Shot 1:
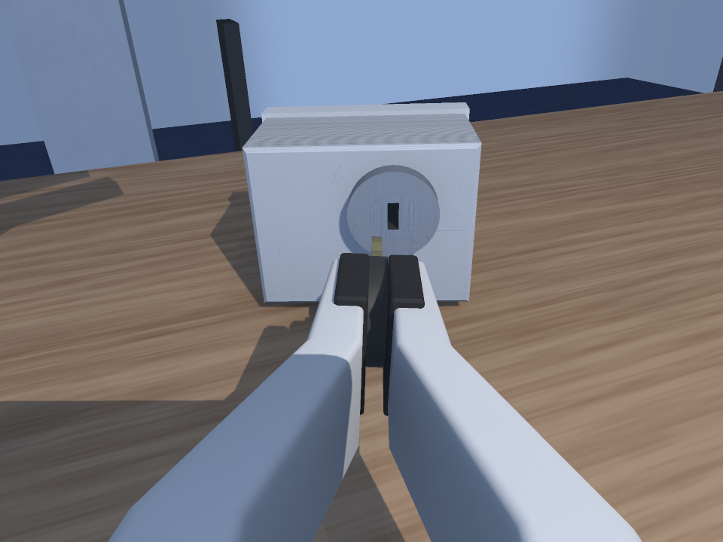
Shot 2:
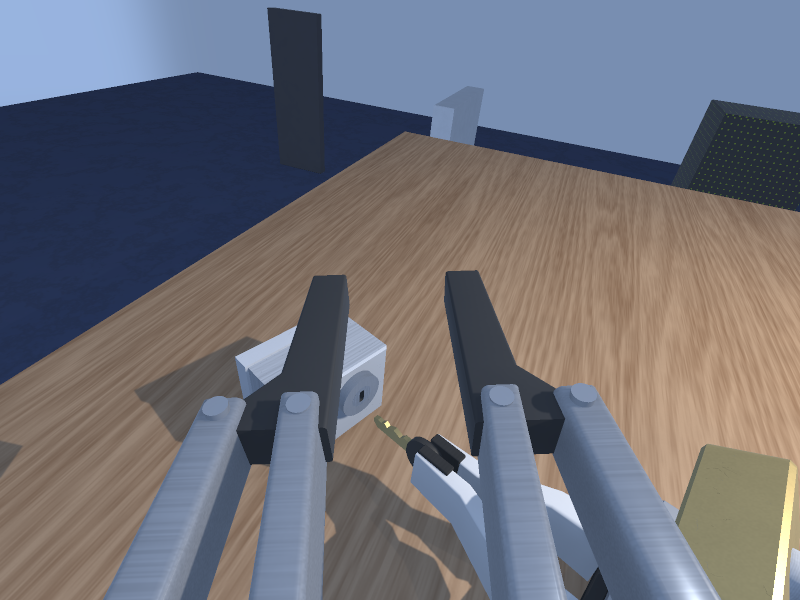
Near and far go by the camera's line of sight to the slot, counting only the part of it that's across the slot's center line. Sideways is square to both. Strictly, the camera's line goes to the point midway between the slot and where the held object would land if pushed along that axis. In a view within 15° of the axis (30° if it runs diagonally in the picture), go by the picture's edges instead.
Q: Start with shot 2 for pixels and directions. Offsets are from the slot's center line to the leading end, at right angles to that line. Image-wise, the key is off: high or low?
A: Low
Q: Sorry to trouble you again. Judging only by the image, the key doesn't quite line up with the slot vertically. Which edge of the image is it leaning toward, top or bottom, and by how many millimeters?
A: Bottom, 3.8 mm
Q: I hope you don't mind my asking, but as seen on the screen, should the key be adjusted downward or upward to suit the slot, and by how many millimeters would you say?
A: Upward, 3.8 mm
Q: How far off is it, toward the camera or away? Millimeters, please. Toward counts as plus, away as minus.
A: +2.4 mm
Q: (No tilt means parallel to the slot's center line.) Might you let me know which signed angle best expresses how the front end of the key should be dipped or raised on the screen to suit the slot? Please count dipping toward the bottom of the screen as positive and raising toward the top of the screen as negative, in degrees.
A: -2°
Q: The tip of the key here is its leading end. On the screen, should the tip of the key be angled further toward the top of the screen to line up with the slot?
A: Yes
